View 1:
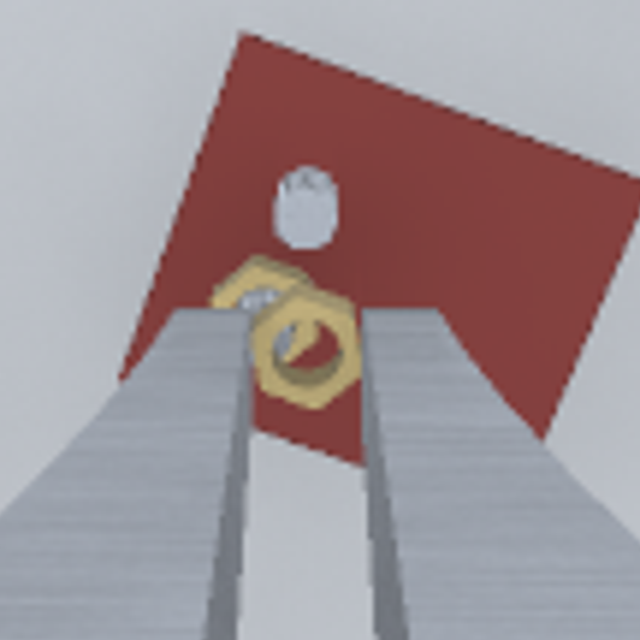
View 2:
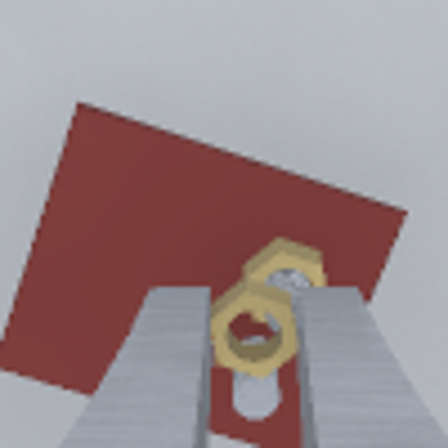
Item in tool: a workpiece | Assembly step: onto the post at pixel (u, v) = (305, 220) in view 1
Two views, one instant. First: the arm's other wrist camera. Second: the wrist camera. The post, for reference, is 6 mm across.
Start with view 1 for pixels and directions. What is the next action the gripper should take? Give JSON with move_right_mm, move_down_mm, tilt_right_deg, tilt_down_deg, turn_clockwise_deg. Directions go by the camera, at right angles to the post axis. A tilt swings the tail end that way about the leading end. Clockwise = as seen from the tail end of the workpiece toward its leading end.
{"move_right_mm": -0.1, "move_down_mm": -11.1, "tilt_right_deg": -1, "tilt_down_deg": -2, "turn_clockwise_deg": 0}

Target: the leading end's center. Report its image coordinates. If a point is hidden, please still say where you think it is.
(306, 336)

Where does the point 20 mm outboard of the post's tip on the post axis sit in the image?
(302, 271)

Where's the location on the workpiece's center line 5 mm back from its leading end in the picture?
(306, 353)

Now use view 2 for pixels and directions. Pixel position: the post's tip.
(255, 399)

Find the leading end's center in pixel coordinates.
(254, 318)

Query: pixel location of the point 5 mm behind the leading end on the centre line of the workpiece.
(254, 335)

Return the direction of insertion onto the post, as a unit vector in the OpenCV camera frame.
[-0.03, -0.37, 0.93]

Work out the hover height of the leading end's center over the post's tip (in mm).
0 mm

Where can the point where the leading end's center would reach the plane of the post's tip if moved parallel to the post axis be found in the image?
(254, 317)

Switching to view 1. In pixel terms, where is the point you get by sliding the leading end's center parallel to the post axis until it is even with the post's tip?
(306, 335)

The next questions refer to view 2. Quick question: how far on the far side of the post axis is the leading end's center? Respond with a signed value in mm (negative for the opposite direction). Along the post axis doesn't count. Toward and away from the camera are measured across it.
-11

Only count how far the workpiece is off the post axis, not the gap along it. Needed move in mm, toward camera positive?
-11 mm
